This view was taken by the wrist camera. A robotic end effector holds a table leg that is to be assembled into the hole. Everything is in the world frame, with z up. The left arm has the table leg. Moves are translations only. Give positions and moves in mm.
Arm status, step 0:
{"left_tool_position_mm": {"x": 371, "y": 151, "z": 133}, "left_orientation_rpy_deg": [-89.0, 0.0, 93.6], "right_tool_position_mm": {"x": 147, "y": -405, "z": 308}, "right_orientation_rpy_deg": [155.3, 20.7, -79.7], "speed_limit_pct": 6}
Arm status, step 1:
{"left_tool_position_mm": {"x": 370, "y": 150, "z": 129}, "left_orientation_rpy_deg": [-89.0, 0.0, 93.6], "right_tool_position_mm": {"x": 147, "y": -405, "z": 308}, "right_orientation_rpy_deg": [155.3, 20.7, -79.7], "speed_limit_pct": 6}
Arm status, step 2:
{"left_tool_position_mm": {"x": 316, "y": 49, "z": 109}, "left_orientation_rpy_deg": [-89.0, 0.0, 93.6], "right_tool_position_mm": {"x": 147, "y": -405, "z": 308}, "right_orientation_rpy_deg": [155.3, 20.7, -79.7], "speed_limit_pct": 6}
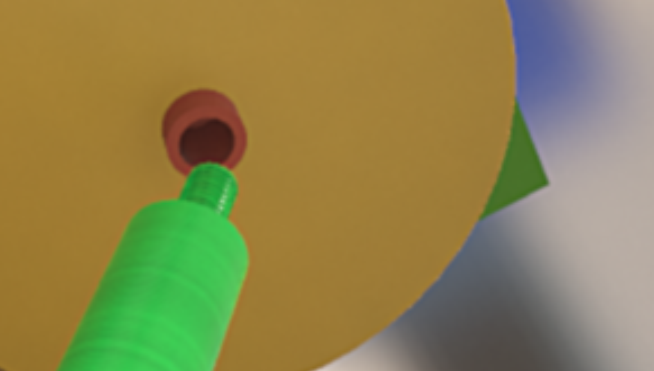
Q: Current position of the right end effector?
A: {"x": 147, "y": -405, "z": 308}

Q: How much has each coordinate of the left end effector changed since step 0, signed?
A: {"x": -55, "y": -102, "z": -24}
